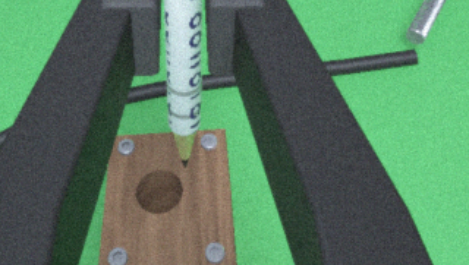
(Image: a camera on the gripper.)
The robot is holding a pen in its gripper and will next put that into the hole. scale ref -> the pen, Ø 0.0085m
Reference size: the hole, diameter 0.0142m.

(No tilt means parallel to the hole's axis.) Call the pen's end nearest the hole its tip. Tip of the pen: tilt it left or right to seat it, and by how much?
Right by 5°

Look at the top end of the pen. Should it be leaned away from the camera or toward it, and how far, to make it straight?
Away from the camera, 2 degrees

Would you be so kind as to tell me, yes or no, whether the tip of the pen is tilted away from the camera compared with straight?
Yes

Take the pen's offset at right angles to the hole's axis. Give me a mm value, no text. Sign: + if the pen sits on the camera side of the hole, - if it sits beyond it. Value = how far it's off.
6.0

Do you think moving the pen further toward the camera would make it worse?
Yes

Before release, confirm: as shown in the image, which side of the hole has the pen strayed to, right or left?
Right

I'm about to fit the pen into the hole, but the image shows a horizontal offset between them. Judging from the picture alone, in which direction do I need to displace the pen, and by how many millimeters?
Left, 8.4 mm.

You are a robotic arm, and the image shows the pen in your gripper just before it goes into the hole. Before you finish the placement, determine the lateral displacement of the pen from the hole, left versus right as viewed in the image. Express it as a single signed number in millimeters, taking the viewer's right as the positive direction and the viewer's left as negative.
+8.4 mm
